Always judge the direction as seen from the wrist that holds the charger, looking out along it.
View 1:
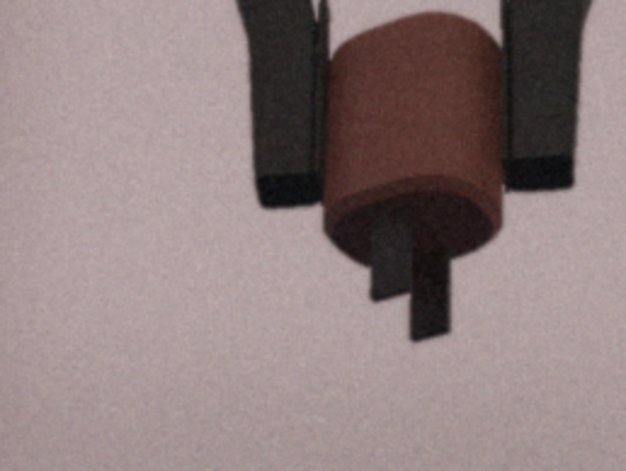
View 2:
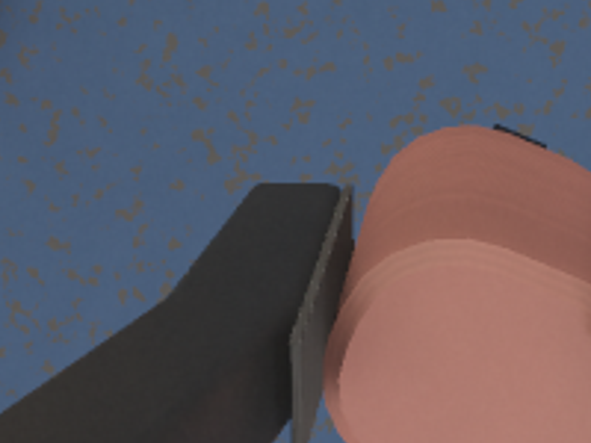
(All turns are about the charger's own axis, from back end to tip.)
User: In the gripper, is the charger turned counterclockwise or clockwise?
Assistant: clockwise
